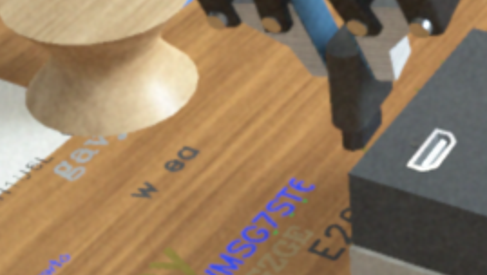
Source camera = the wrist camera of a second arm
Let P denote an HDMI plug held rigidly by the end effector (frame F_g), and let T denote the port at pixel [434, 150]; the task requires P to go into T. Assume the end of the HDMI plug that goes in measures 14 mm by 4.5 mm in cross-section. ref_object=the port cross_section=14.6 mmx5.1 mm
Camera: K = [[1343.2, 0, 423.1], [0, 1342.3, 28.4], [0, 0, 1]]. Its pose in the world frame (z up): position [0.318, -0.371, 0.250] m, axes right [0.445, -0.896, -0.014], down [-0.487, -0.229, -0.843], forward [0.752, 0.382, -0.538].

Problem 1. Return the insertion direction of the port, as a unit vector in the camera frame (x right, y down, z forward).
[0.01, 0.84, 0.54]

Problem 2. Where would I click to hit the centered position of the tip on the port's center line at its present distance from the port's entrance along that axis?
[433, 124]

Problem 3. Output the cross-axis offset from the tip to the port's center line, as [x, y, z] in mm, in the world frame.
[10.5, -13.2, 0.0]

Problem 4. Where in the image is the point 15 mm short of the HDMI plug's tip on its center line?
[361, 85]

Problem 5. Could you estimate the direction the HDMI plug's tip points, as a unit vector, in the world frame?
[0.07, 0.02, -1.00]

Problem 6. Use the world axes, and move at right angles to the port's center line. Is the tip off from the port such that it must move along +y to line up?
no

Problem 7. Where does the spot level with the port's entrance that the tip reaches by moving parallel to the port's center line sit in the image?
[366, 160]

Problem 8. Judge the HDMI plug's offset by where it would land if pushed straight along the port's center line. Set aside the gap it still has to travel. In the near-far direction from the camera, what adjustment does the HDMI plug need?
Move it farther from the camera.

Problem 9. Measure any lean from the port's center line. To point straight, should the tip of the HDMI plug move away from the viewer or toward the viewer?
toward

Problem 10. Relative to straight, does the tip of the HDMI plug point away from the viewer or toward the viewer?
away

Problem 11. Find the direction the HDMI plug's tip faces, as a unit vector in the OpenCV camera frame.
[0.03, 0.80, 0.60]

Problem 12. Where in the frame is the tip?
[364, 134]

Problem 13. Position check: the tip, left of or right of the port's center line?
left

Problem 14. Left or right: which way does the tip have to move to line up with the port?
right
